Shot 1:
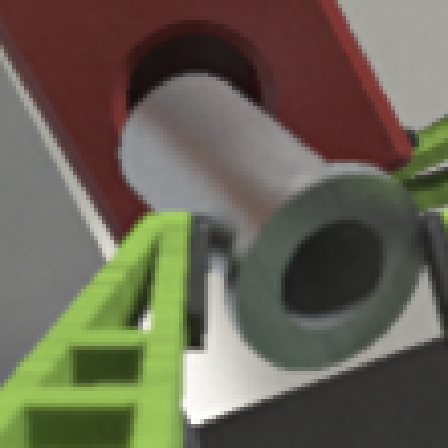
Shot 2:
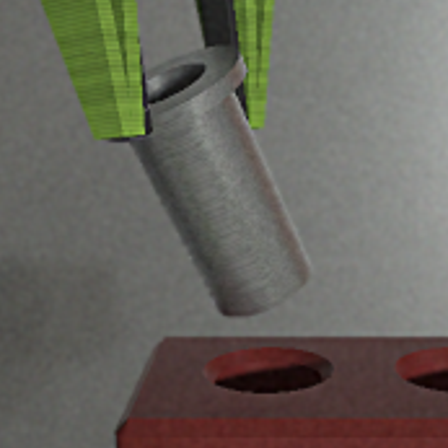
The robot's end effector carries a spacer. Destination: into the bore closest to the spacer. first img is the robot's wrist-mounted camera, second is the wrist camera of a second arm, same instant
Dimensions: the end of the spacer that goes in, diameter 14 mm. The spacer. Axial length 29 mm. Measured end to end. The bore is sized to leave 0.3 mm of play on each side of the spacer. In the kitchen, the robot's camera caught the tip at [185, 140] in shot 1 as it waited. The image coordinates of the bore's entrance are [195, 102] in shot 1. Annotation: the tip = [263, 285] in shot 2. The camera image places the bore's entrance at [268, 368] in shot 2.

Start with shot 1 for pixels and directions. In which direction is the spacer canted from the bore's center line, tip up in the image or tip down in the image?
up
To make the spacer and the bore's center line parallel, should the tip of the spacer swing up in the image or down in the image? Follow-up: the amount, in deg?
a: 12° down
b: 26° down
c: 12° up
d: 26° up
a
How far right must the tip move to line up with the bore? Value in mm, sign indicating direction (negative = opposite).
1.6
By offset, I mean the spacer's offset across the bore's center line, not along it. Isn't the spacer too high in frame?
No
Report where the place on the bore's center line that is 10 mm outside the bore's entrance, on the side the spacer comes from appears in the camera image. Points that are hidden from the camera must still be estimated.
[200, 122]
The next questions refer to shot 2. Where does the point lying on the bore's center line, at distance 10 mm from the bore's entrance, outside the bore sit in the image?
[267, 298]
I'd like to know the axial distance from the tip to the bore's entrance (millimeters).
11.1
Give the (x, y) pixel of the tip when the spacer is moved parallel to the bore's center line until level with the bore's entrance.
[264, 363]
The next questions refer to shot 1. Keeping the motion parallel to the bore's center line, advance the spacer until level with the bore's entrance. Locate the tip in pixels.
[180, 117]
